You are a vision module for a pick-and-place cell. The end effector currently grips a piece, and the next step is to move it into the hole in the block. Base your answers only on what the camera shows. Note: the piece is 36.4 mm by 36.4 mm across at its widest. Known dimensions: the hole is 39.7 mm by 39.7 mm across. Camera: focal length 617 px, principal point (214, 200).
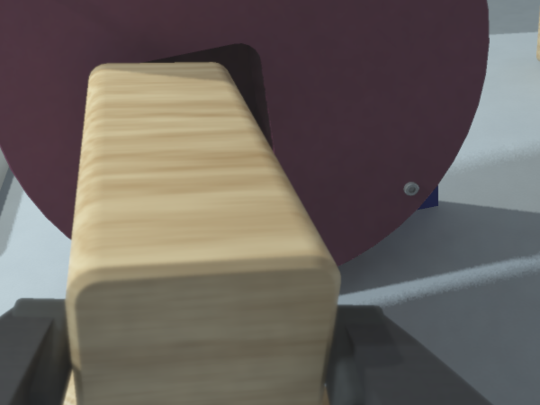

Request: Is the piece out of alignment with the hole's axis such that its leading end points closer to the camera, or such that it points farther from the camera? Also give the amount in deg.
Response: Farther, 1 degree

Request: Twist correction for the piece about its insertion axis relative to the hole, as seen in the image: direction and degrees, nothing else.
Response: counterclockwise 12°

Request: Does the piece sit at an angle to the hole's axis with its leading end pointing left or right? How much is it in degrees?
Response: Left, 4 degrees

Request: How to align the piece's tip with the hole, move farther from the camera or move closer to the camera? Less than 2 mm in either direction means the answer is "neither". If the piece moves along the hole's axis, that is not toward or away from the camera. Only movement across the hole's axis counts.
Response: Farther
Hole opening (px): (200, 120)
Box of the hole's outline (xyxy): [114, 38, 277, 193]
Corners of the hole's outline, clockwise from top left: (114, 68), (258, 38), (277, 167), (148, 193)
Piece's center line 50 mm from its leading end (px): (178, 221)
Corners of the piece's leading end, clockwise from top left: (92, 67), (225, 65), (221, 181), (100, 186)
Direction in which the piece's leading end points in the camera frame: [-0.14, -0.47, 0.87]
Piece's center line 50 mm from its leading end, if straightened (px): (160, 226)
